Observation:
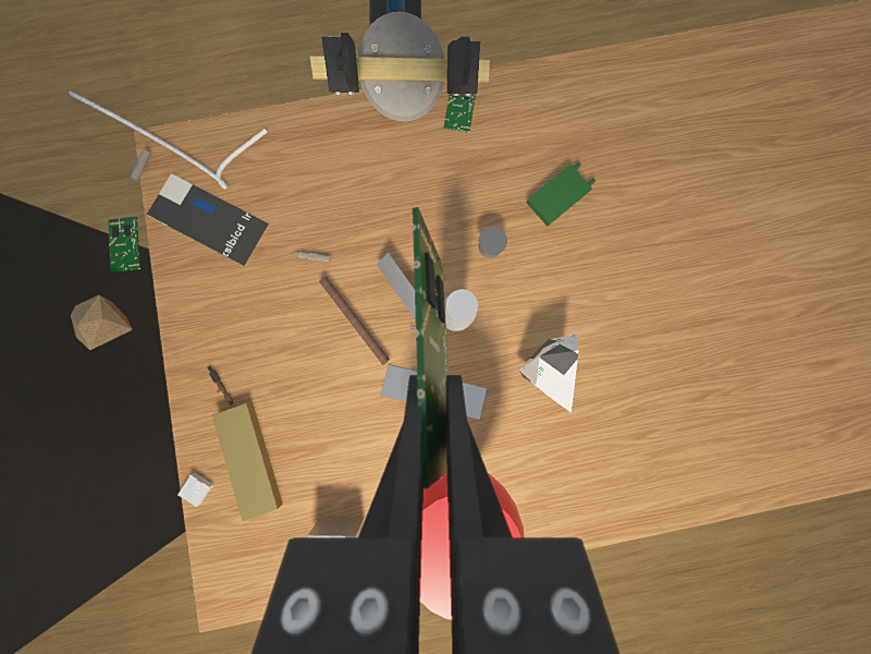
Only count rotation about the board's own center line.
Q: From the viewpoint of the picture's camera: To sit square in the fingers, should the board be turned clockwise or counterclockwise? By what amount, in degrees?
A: clockwise, 12 degrees

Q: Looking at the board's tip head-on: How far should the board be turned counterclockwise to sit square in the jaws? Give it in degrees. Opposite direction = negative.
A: 12

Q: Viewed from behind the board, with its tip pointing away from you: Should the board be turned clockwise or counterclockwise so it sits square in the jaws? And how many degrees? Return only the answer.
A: clockwise, 12 degrees
